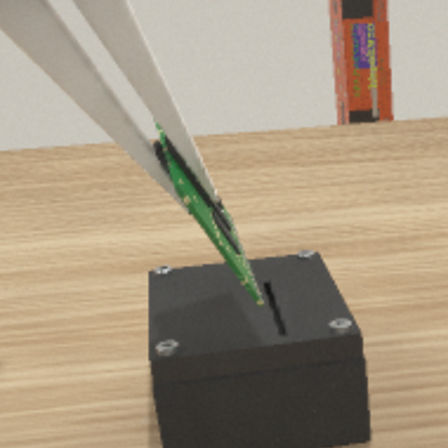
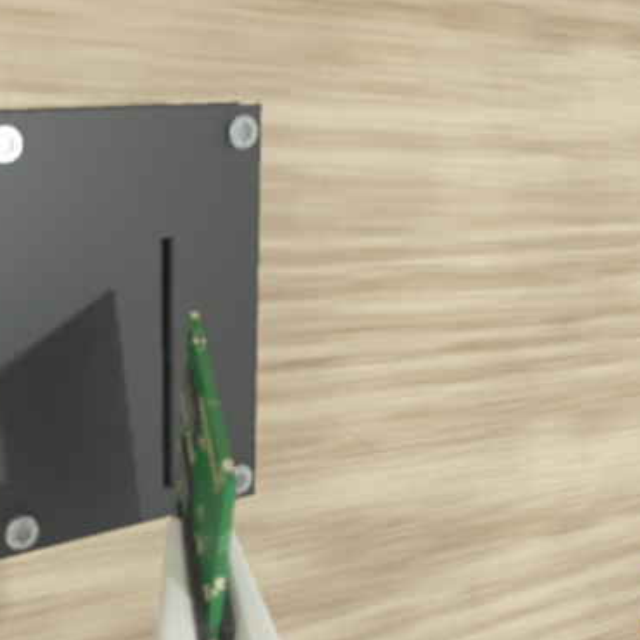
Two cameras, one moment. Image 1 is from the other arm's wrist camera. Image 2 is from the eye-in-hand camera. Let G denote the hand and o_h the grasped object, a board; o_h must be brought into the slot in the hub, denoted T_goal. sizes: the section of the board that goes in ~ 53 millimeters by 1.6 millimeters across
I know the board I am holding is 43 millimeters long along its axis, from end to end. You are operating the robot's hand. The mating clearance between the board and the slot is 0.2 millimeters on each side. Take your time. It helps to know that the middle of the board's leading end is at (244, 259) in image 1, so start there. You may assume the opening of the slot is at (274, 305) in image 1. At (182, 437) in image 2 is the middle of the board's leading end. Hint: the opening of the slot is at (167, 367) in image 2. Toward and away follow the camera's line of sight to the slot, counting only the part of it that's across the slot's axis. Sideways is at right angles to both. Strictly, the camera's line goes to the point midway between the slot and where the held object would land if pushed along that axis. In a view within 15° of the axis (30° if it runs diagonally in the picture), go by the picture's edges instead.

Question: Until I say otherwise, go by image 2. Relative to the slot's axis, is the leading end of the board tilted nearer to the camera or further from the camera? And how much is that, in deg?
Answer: 13° further

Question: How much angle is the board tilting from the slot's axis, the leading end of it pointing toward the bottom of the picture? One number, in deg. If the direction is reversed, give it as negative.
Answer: -27

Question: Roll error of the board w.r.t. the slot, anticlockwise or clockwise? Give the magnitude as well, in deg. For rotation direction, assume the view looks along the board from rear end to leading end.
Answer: 1° anticlockwise

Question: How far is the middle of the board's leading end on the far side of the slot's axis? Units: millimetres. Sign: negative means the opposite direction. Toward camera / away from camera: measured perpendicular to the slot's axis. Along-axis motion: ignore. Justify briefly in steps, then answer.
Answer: Image 2: leading end at (182, 437), slot at (167, 367)
Image 1: leading end at (244, 259), slot at (274, 305)
Let g be the gap along the axis, d the offset away from image 2's camera, and s the offset downward in image 2
s ≈ 10.0 mm
In image 2 it looks 8.2 mm out along the axis: 0.58 g + 0.82 d - 0.04 s = 8.2
In image 1 it looks 14.7 mm out along the axis: 0.94 g - 0.18 d - 0.29 s = 14.7
Solving: g = 18.3 mm, d = -2.4 mm
Final answer: -2.4
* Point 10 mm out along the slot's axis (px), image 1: (270, 275)
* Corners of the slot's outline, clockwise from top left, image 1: (262, 280), (268, 280), (287, 334), (280, 335)
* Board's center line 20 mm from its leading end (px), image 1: (209, 210)
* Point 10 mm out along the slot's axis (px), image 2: (194, 382)
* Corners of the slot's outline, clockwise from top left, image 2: (162, 241), (171, 240), (172, 486), (164, 487)
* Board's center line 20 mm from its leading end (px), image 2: (194, 514)
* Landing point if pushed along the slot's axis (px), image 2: (135, 405)
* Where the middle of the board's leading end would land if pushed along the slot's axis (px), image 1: (251, 315)
